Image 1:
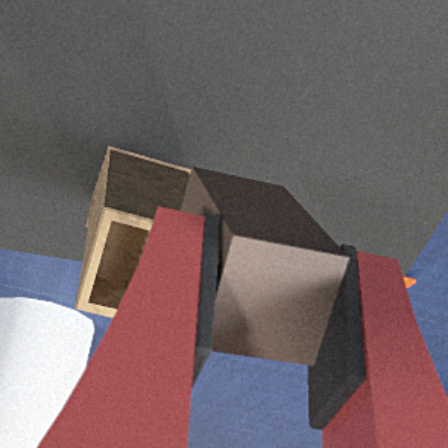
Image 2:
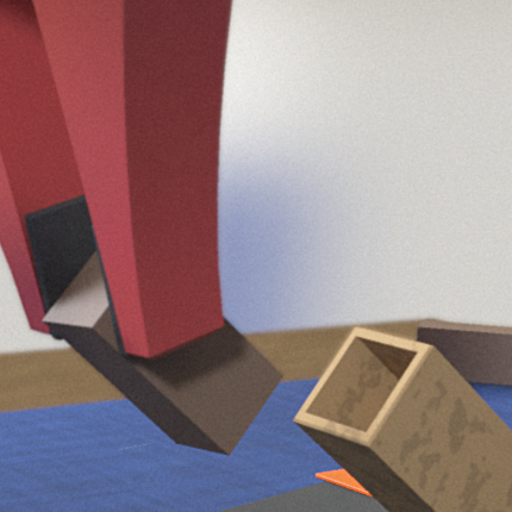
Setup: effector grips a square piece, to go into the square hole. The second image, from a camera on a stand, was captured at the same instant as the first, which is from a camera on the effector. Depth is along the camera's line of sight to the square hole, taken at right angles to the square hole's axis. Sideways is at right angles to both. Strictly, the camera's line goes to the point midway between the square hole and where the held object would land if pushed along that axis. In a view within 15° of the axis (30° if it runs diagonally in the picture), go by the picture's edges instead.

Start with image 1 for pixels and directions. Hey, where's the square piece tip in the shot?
(226, 221)

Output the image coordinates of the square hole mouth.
(143, 272)

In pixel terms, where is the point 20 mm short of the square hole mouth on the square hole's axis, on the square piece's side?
(145, 317)

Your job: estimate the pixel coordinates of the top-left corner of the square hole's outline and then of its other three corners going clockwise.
(111, 220), (198, 243), (172, 323), (87, 302)

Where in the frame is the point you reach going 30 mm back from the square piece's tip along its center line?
(275, 302)

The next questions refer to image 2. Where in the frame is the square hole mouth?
(360, 382)

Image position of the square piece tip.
(229, 410)

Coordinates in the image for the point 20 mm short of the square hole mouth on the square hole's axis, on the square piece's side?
(286, 306)

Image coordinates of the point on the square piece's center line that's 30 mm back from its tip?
(98, 284)

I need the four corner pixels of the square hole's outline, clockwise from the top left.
(355, 335), (418, 352), (366, 432), (304, 412)

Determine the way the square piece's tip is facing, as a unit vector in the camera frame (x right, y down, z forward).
[0.58, 0.65, 0.48]

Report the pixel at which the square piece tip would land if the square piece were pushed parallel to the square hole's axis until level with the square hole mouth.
(273, 450)

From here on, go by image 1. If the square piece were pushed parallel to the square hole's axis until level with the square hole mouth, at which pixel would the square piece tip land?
(218, 203)

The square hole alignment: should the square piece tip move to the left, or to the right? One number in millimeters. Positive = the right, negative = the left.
-14.9

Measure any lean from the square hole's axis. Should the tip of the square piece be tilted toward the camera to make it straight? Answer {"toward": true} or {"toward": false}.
{"toward": false}

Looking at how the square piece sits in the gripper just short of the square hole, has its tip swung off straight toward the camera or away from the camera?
Its tip has swung 4.7° toward the camera.

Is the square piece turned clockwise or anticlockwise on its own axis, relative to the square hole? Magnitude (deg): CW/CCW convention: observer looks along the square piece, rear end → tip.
anticlockwise, 3.0 degrees

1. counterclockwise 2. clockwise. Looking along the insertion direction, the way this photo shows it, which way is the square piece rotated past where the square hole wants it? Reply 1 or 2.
1

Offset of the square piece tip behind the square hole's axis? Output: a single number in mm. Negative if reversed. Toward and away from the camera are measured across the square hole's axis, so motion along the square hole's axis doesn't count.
-9.1

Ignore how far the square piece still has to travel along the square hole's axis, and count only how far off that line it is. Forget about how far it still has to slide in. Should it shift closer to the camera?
No

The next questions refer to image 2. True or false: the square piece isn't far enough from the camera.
False

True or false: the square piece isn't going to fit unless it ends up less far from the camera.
True
